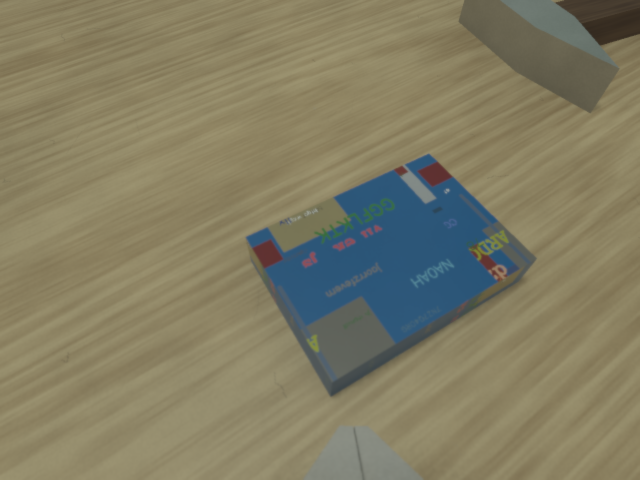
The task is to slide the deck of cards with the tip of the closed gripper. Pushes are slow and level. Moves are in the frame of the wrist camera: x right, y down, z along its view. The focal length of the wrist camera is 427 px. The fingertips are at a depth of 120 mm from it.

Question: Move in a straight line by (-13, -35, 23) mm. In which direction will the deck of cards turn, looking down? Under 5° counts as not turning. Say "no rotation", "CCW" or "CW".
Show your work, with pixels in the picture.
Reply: The push goes from (352, 448) to (308, 311).
In the picture, it goes mostly up.
The center of mass is at (385, 260).
The push's line passes left of the center of mass.
Pushing up, left of the center of mass, turns it clockwise.
Answer: CW

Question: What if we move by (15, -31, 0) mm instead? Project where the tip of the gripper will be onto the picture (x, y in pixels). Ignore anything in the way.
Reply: (407, 339)

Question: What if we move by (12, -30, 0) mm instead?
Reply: (397, 341)

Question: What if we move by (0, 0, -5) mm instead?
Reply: (354, 457)
